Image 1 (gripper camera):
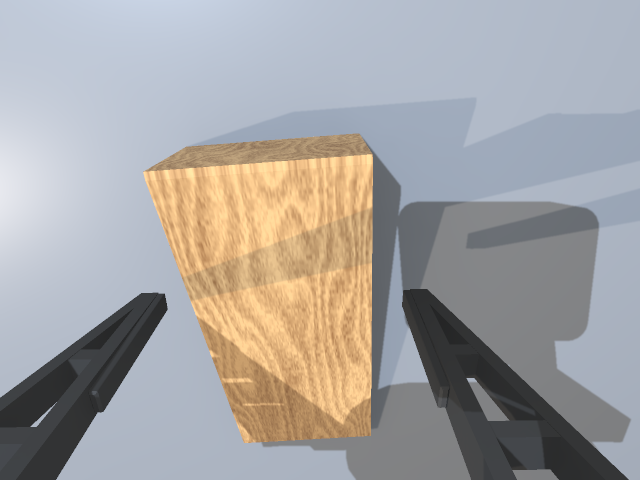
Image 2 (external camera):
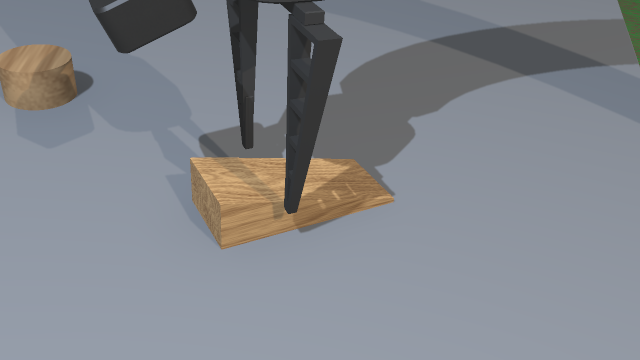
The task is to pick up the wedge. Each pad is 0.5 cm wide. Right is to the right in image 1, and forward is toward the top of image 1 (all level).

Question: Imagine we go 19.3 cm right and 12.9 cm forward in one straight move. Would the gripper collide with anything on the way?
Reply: Yes.
